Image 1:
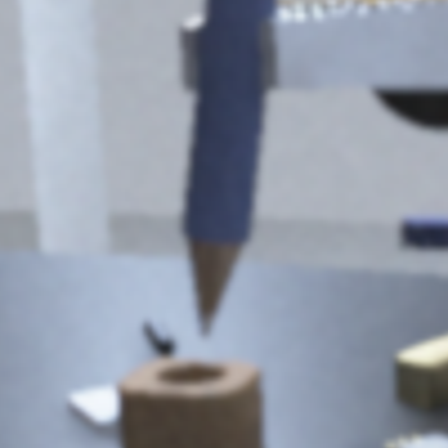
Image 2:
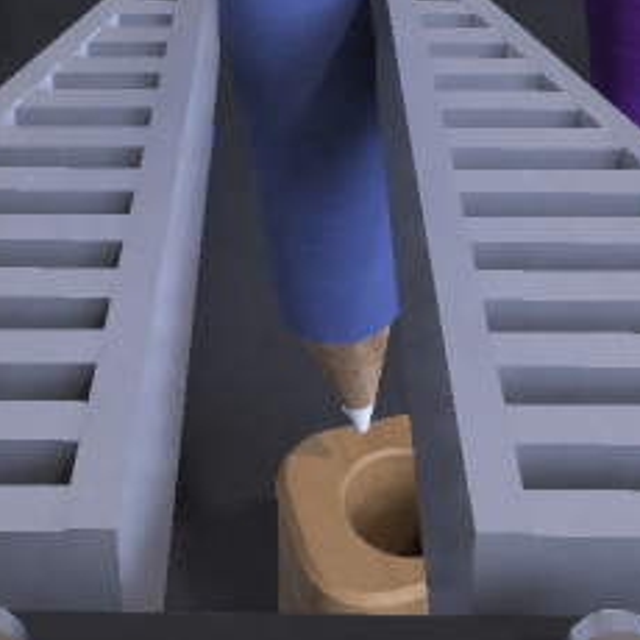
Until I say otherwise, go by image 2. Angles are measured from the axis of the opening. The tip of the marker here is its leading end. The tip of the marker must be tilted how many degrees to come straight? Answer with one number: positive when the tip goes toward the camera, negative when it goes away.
+7°
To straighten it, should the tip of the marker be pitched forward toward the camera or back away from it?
The tip should be pitched forward toward the camera.
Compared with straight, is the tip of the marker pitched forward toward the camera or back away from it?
The tip is pitched back away from the camera.
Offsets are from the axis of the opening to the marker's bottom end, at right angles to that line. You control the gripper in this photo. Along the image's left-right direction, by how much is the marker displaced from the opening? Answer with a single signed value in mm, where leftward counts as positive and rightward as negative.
+7.2 mm
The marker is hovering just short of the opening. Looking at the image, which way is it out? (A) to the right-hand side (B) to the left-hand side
B
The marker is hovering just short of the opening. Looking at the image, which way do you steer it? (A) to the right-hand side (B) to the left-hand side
A
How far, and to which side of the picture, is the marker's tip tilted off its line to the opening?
7° to the right
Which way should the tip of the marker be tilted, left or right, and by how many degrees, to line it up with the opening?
Left, 7 degrees
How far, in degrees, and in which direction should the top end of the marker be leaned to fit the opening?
7° to the right
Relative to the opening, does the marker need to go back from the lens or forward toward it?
Forward toward the lens, 2.0 mm.
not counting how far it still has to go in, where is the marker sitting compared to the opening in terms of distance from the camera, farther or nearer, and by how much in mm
farther, 2.0 mm
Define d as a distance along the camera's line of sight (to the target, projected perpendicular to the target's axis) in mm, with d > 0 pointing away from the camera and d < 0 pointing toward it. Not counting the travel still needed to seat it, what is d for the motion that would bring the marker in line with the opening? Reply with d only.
-2.0
